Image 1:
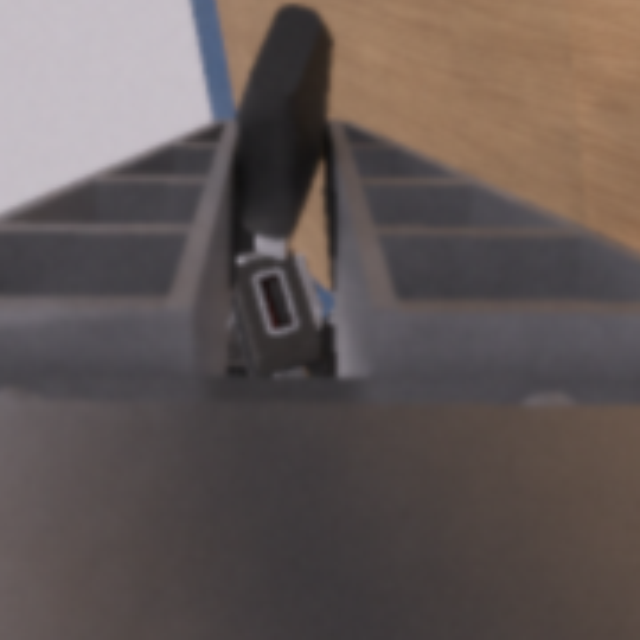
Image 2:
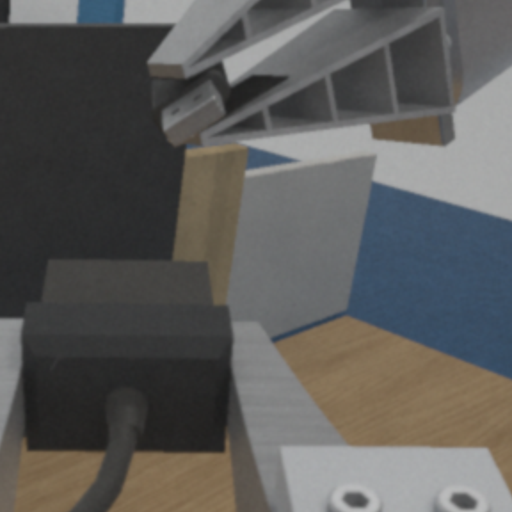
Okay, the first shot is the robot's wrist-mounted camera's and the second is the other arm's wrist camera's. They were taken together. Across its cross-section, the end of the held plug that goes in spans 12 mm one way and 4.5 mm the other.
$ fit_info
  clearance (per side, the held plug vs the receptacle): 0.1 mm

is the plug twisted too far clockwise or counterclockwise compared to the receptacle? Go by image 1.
clockwise
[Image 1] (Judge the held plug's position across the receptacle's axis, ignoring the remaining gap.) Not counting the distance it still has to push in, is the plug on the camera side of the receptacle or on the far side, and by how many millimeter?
On the camera side, 12.8 mm.
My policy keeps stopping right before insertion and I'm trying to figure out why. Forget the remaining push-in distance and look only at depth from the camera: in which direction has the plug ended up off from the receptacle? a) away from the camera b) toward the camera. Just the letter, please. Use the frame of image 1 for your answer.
b
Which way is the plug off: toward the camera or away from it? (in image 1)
Toward the camera, 12.8 mm.
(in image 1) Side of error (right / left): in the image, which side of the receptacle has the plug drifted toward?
Right
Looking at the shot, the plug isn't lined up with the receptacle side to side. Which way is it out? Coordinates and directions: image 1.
Right
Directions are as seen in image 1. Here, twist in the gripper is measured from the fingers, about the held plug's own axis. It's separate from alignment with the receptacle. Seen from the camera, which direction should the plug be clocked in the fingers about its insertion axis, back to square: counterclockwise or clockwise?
counterclockwise
